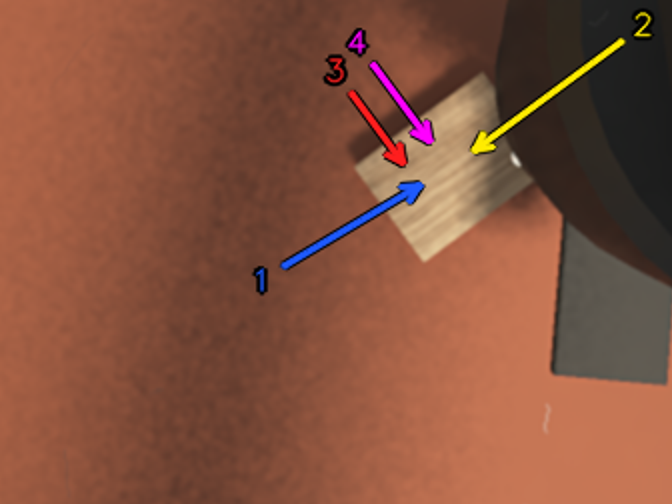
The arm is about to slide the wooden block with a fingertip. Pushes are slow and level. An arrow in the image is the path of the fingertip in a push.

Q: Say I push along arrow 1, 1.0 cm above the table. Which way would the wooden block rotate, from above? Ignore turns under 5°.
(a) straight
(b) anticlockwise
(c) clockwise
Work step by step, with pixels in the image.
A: The push goes from (284, 265) to (419, 185).
In the image, it goes mostly right.
The center of mass is at (451, 166).
The push's line passes through the center of mass.
Pushing right, through the center of mass, slides it with almost no turn.
Answer: a
